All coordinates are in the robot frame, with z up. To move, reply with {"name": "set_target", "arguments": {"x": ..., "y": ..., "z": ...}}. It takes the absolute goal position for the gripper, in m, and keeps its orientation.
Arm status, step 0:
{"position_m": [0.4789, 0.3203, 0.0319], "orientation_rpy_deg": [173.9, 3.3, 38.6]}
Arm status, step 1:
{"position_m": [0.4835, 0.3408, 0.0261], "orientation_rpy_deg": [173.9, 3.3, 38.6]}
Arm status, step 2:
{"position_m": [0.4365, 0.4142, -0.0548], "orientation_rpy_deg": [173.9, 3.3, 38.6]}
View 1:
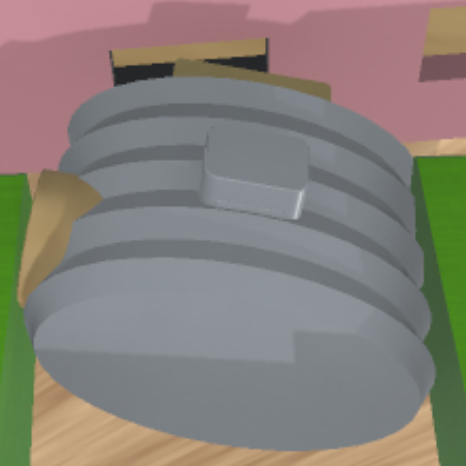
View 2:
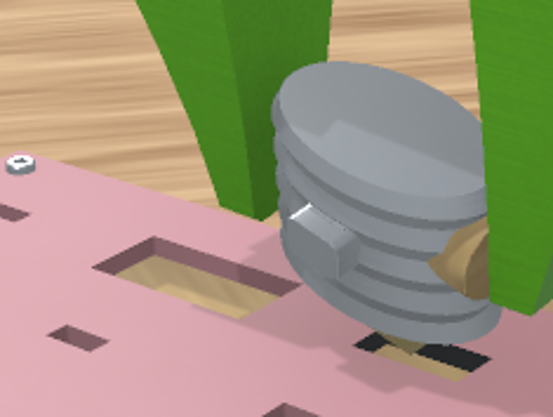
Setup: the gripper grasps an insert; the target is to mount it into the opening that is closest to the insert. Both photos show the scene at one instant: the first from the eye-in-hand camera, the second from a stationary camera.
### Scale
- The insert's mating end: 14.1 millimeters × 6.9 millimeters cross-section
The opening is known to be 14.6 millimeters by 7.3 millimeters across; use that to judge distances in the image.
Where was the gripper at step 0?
[0.4789, 0.3203, 0.0319]
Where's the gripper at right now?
[0.4365, 0.4142, -0.0548]
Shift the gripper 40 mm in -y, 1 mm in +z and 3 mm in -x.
{"name": "set_target", "arguments": {"x": 0.4335, "y": 0.3742, "z": -0.0538}}
